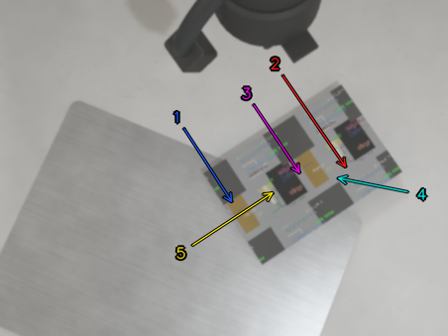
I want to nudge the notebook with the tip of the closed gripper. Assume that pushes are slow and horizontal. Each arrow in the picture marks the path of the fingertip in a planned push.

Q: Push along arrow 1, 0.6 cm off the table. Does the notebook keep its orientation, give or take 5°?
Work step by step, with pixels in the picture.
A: The push goes from [184, 128] to [231, 201].
In the picture, it goes mostly down.
The center of mass is at [302, 173].
The push's line passes left of the center of mass.
Pushing down, left of the center of mass, turns it counterclockwise.
Answer: No
